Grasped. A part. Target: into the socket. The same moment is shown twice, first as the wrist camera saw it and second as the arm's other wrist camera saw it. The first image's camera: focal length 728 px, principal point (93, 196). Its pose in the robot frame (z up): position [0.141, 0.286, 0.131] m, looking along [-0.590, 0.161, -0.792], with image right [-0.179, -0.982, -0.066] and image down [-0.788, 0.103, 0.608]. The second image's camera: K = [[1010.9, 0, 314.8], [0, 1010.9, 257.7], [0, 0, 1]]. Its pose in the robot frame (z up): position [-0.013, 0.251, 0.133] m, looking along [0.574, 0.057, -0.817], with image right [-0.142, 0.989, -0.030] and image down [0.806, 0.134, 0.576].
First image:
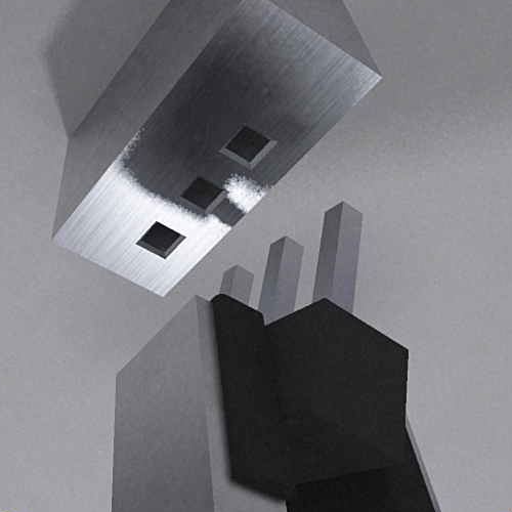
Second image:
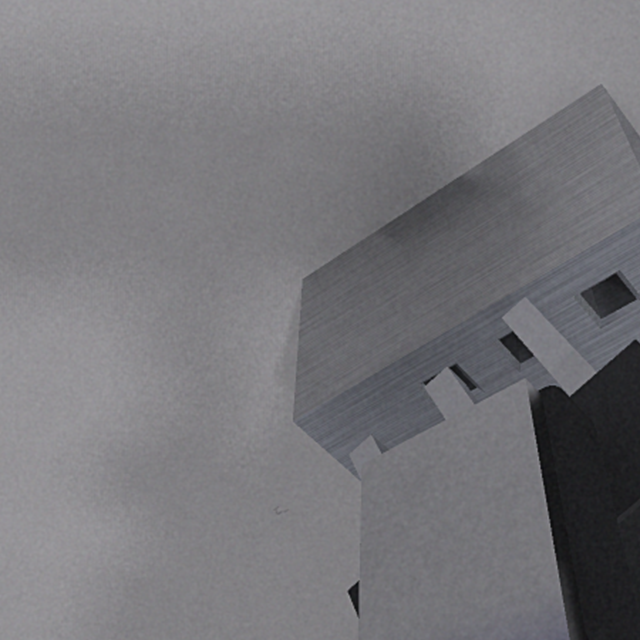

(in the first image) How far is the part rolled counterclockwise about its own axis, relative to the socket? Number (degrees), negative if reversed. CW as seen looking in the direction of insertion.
0
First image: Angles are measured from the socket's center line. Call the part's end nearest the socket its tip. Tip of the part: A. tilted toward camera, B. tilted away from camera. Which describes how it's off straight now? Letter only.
A
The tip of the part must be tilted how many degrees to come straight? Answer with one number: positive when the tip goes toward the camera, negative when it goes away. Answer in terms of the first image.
-10°
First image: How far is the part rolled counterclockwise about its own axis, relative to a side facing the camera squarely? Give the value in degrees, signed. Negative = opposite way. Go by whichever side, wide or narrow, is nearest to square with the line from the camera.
-34
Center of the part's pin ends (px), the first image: (287, 245)
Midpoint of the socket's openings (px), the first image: (202, 196)
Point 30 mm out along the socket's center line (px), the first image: (213, 331)
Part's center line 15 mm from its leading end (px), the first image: (272, 328)
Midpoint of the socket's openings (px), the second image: (527, 346)
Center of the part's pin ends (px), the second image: (444, 384)
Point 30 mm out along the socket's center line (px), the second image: (568, 532)
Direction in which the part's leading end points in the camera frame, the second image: [-0.27, -0.44, 0.86]
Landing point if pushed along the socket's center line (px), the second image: (437, 321)
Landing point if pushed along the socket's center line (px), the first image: (276, 198)
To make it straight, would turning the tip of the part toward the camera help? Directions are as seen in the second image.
Yes
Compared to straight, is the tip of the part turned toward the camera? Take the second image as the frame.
No
